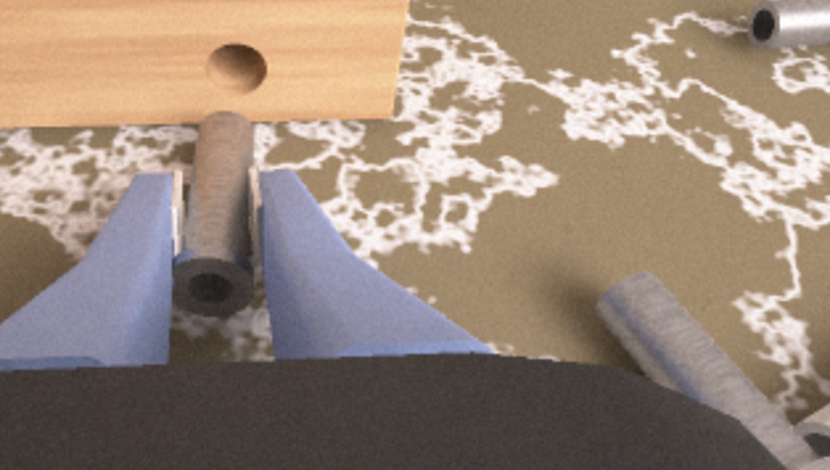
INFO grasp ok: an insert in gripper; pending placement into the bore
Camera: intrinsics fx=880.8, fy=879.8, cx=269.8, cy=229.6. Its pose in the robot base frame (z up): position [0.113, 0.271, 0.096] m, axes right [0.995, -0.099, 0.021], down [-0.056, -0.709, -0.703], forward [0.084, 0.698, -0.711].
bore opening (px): (235, 70)
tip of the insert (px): (226, 133)
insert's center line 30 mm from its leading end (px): (211, 275)
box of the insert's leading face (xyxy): [198, 110, 254, 154]
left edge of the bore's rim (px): (203, 72)
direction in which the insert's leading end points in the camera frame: [0.03, -0.72, 0.70]
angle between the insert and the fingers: 25°
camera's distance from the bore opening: 14.5 cm
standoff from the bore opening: 8.8 mm
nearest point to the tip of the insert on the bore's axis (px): (237, 103)
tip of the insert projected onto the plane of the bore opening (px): (224, 99)
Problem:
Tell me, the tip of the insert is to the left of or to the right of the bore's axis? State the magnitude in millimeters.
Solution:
left, 2.0 mm
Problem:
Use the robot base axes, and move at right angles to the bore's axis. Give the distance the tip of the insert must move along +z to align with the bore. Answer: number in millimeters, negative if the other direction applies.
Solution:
+5.8
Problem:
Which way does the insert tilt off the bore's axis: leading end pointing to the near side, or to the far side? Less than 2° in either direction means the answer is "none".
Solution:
none
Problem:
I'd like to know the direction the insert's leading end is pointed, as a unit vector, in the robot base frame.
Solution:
[0.13, 0.99, 0.01]
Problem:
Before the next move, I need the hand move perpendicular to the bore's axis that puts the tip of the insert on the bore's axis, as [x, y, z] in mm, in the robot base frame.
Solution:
[1.8, -0.1, 5.8]
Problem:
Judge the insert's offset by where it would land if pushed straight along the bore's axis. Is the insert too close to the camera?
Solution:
No.
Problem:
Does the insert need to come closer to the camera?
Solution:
Yes.
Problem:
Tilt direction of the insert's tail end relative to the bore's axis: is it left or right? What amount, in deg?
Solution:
left, 6°
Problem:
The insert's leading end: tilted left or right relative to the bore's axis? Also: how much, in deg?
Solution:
right, 6°
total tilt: 6°
